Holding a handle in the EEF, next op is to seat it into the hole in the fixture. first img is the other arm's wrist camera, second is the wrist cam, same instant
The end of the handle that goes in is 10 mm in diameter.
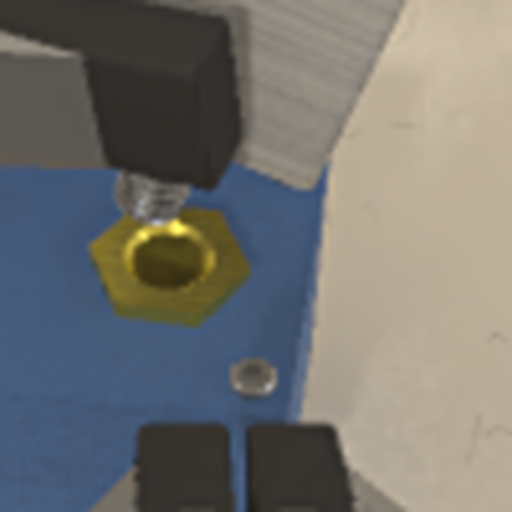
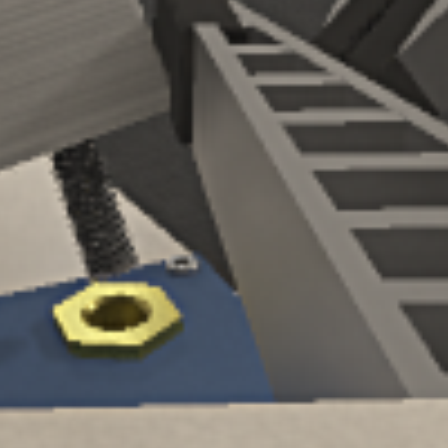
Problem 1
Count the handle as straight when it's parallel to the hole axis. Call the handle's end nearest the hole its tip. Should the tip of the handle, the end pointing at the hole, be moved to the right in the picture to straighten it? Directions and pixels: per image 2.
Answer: No

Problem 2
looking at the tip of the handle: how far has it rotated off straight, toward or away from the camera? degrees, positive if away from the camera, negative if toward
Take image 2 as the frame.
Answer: -16°

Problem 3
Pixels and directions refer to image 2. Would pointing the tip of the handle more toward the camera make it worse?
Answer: Yes

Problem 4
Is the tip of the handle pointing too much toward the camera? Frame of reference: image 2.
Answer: Yes

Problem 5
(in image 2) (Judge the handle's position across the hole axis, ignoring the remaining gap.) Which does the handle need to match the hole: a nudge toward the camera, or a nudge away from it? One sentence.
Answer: It needs a nudge away from the camera.

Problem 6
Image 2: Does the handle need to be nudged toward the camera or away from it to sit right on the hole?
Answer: Away from it

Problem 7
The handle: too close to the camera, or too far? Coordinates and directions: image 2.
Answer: Too close
